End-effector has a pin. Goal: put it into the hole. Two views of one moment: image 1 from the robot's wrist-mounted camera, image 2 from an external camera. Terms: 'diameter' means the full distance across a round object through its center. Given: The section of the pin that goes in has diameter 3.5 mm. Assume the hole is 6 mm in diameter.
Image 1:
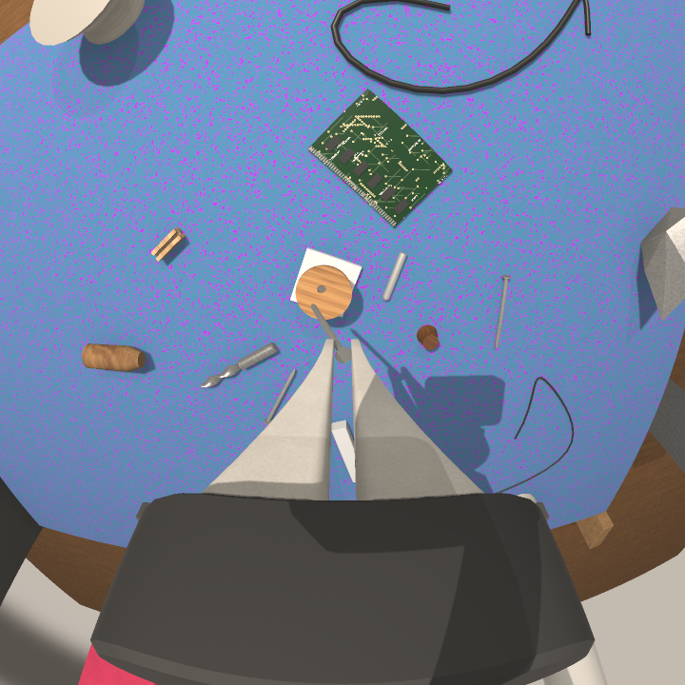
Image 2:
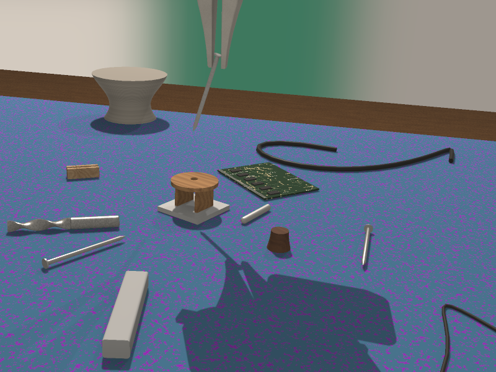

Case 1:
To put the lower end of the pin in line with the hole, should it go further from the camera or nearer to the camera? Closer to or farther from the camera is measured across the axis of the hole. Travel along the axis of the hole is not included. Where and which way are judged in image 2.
Nearer
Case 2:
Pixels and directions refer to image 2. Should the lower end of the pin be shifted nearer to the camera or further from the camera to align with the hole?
Nearer
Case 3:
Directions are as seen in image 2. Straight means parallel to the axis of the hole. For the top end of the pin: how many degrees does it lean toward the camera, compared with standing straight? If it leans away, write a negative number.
+4.7°
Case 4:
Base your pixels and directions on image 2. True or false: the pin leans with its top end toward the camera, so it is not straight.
True
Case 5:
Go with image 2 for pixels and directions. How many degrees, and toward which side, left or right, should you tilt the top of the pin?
15.5 degrees, left
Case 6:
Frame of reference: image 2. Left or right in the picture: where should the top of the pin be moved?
Left
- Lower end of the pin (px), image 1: (311,304)
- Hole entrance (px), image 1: (321,290)
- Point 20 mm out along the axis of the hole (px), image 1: (319,299)
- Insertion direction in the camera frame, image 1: [0.00, -0.45, 0.89]
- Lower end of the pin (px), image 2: (193,131)
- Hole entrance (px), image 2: (194,178)
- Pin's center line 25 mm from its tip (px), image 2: (201,105)
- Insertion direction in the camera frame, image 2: [-0.05, 0.94, 0.35]
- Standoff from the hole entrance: 41.5 mm
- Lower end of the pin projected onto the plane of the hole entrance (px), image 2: (192,176)
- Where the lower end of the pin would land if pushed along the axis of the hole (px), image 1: (316,283)
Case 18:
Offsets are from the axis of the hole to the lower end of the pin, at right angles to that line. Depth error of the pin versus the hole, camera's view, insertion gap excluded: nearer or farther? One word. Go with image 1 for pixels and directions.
nearer
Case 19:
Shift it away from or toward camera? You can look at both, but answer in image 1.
Away
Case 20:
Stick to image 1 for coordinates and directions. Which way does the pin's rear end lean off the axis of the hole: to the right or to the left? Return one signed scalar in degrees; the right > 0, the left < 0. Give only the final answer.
15.6
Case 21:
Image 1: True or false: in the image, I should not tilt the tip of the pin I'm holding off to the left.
True
